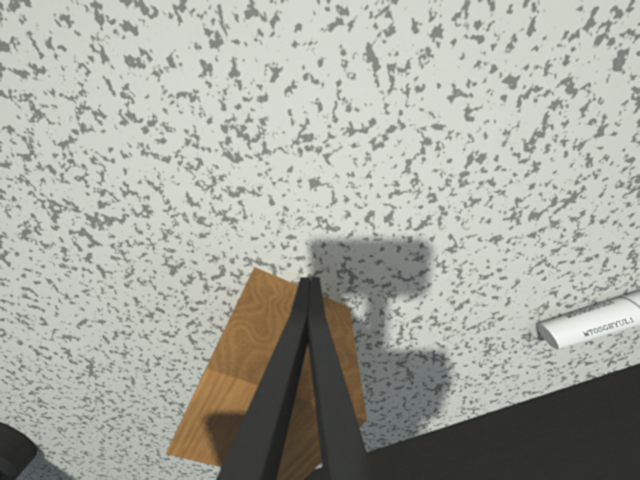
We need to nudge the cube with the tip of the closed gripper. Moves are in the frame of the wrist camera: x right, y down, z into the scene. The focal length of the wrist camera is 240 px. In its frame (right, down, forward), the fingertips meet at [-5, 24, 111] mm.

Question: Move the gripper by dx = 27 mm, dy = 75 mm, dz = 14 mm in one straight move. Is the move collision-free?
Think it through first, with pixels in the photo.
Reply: Path of the gripper's tip: [310, 291] to [363, 427]
Height above the table: 29 mm to 48 mm
After 15 mm, a finger hits the cube at [298, 398].
Answer: No.
